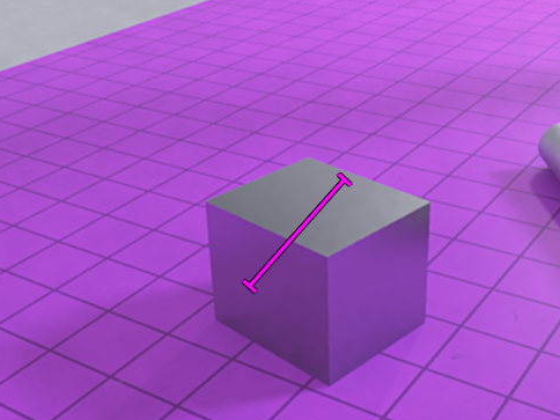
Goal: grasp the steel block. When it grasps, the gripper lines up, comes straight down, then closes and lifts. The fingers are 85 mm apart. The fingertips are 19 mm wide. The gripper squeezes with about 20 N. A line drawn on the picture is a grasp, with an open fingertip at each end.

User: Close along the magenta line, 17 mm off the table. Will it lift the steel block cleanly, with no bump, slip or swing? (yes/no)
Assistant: no
